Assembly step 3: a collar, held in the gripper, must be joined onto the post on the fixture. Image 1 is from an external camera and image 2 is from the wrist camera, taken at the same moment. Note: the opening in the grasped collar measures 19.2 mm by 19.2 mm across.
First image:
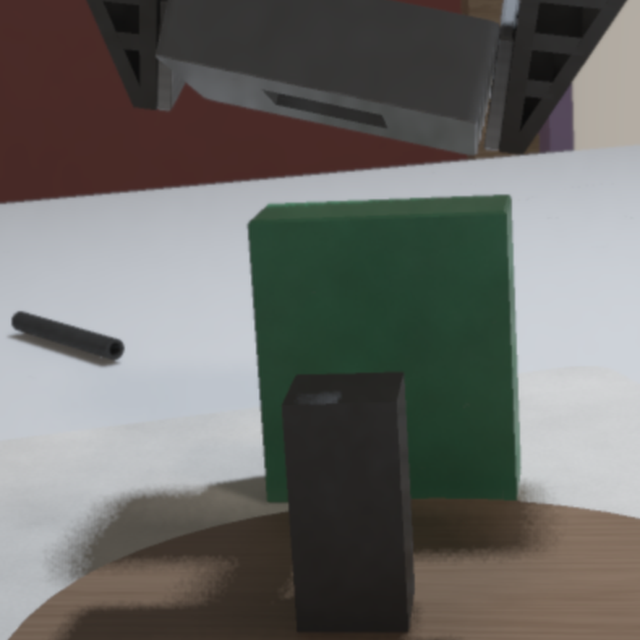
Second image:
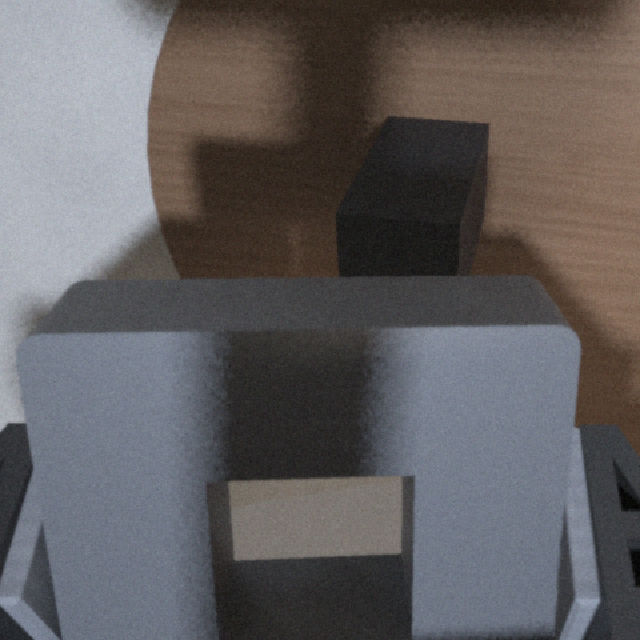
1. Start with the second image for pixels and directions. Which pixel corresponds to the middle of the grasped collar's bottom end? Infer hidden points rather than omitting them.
(316, 485)
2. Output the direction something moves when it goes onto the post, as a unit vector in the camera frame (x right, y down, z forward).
[0.17, -0.57, 0.80]
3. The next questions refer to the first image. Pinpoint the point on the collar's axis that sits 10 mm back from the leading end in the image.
(340, 48)
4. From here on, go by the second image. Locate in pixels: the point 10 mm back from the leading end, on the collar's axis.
(314, 536)
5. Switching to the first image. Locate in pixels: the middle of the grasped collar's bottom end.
(326, 109)
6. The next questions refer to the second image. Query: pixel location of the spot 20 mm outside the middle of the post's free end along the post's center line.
(369, 348)
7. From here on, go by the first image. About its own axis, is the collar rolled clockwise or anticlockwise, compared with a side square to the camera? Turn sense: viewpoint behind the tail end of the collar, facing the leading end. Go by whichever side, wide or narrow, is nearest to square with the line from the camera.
Clockwise
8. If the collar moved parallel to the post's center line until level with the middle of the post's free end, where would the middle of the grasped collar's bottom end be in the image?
(343, 388)
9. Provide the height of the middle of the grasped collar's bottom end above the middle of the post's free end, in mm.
46.3 mm
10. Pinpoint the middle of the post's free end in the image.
(344, 387)
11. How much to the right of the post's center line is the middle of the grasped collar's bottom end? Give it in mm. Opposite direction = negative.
-0.2
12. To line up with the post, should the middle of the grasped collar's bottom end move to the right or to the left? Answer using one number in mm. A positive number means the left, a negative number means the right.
-0.2
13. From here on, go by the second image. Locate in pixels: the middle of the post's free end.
(397, 273)
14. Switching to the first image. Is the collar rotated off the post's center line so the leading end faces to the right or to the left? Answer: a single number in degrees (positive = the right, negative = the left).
-16
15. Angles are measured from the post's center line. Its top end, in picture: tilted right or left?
right
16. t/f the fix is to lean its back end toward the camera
true
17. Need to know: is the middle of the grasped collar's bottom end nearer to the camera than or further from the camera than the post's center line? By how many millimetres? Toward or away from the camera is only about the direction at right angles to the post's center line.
Nearer, 0.2 mm
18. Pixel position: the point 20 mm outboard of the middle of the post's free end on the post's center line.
(337, 270)
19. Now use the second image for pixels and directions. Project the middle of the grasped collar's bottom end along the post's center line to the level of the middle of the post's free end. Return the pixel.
(396, 274)
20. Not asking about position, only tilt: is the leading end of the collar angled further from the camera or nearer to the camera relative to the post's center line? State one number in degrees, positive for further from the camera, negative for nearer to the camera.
18
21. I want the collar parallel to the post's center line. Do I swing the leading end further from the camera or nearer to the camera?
Nearer
